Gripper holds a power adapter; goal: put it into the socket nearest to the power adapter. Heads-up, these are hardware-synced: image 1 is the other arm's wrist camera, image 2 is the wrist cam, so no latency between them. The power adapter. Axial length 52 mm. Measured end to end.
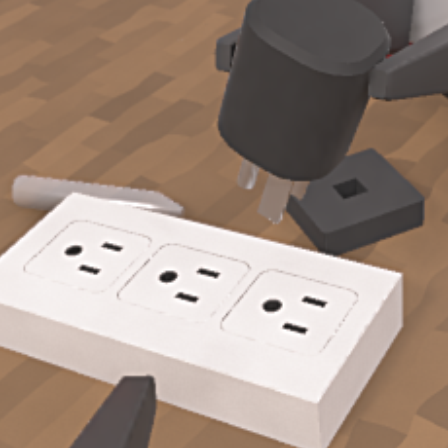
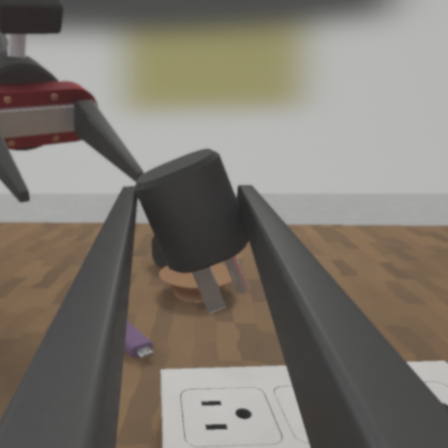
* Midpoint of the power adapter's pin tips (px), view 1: [263, 195]
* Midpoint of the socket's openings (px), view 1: [289, 310]
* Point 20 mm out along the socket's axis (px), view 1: [283, 256]
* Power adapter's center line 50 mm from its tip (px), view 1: [318, 28]
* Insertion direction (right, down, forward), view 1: [0.09, 0.71, 0.70]
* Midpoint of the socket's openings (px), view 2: [227, 414]
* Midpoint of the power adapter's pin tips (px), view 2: [228, 296]
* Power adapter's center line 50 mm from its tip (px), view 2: [176, 171]
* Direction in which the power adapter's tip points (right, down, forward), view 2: [0.38, 0.91, 0.18]
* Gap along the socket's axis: 43 mm
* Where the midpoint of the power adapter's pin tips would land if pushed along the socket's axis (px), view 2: [227, 405]
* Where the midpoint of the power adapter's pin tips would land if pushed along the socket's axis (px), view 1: [279, 319]
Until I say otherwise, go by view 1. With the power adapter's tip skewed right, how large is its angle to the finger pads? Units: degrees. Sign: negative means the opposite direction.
-22
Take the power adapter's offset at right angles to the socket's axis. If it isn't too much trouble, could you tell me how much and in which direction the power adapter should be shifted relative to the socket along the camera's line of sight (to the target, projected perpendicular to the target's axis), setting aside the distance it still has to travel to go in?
4 mm away from the camera
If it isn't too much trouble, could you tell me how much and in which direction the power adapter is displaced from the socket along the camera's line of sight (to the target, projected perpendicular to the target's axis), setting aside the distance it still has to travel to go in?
4 mm toward the camera
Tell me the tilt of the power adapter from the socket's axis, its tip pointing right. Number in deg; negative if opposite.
-19
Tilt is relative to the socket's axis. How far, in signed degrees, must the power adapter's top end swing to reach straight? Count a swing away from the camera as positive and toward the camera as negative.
+10°
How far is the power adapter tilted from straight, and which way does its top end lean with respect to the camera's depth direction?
10 degrees, top end toward the camera
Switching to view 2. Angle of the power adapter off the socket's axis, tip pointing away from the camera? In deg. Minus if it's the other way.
7
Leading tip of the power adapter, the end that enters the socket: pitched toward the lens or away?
Away
